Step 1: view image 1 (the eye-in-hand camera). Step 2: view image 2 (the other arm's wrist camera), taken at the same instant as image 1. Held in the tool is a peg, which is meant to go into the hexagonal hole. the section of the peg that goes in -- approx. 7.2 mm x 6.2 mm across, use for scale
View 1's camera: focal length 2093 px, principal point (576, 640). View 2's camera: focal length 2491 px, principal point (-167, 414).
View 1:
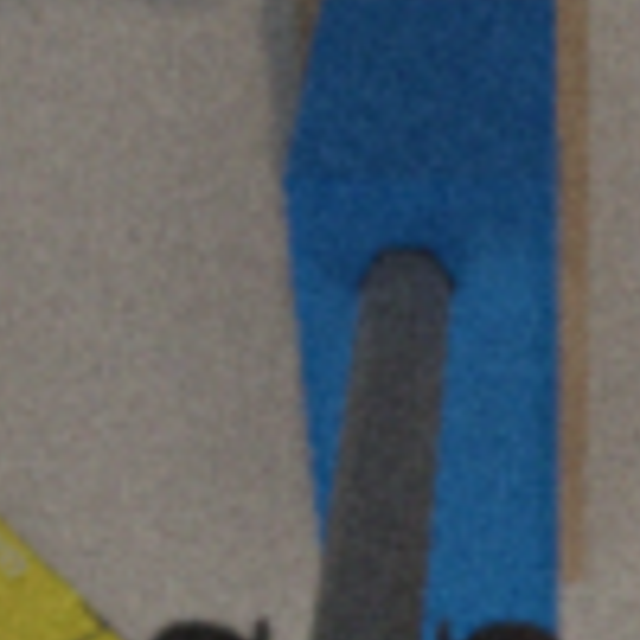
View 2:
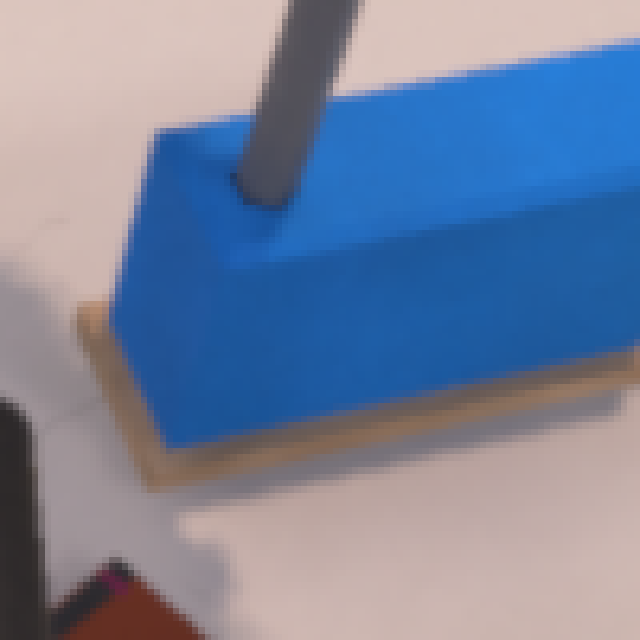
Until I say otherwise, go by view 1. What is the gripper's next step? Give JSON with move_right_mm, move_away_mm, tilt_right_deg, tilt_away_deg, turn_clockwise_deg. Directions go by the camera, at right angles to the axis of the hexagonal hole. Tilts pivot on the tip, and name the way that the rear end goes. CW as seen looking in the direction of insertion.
{"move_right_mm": 0.0, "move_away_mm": -0.1, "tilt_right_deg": 0, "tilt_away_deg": 0, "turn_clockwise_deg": 0}
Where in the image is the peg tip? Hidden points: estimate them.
(407, 288)
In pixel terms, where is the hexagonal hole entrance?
(407, 286)
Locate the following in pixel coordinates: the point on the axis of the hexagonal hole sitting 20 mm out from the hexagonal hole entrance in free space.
(390, 431)
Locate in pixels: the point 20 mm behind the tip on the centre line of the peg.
(389, 435)
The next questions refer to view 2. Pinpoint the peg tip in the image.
(266, 183)
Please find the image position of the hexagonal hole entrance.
(264, 183)
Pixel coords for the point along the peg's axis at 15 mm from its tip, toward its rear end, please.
(296, 91)
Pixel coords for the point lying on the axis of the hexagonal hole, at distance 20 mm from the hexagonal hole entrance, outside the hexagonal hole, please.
(304, 60)
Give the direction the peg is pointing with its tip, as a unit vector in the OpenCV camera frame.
[-0.07, 0.57, 0.82]
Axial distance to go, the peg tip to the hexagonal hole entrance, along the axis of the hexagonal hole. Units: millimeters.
0.2 mm
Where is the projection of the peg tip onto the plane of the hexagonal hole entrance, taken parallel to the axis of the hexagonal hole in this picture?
(266, 184)
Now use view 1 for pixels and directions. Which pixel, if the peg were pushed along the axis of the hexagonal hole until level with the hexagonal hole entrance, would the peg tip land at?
(407, 287)
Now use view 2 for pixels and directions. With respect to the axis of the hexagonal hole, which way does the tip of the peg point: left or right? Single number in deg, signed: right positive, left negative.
0
